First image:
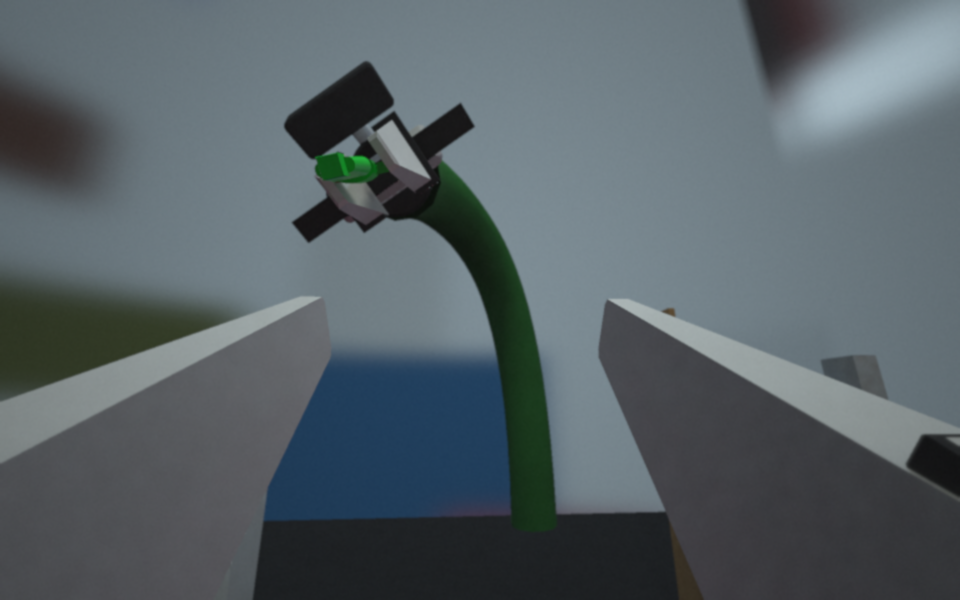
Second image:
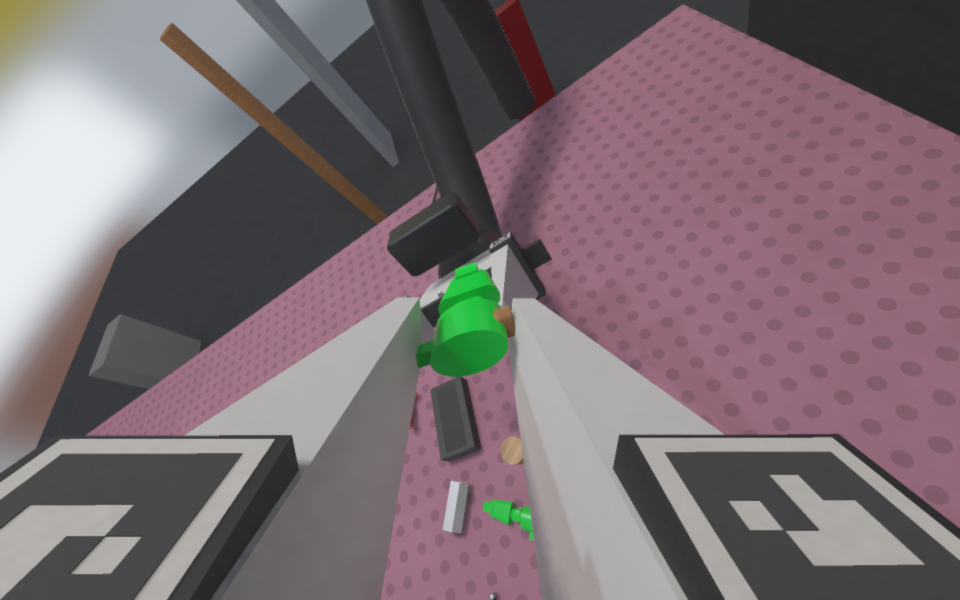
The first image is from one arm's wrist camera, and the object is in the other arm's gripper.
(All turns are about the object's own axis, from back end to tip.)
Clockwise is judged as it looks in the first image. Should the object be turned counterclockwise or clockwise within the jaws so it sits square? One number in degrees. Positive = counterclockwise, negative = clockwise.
21
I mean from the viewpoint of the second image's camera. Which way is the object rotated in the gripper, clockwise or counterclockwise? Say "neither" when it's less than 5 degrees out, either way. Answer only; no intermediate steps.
Counterclockwise
